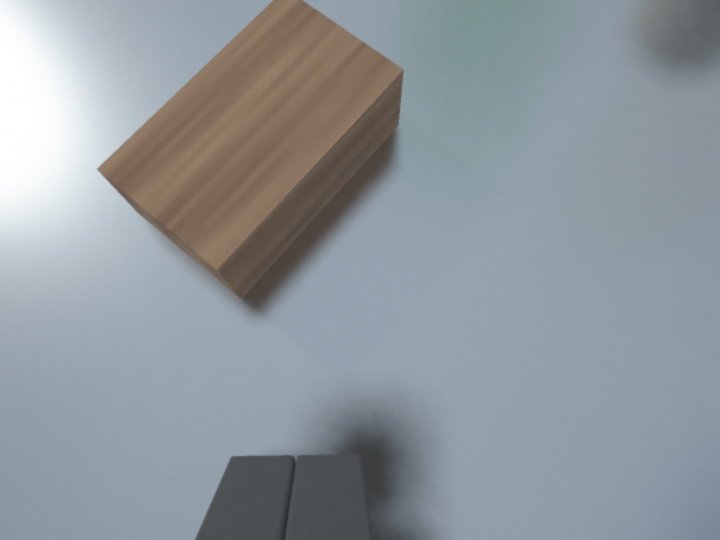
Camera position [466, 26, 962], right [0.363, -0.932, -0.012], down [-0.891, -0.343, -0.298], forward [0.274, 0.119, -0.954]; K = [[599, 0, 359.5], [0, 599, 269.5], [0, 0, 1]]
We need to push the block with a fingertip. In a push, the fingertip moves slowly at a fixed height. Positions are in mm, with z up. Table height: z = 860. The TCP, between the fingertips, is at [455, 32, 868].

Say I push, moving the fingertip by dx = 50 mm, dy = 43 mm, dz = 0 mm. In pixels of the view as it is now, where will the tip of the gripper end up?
[186, 142]

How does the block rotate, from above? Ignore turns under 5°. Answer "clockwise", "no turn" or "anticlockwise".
clockwise
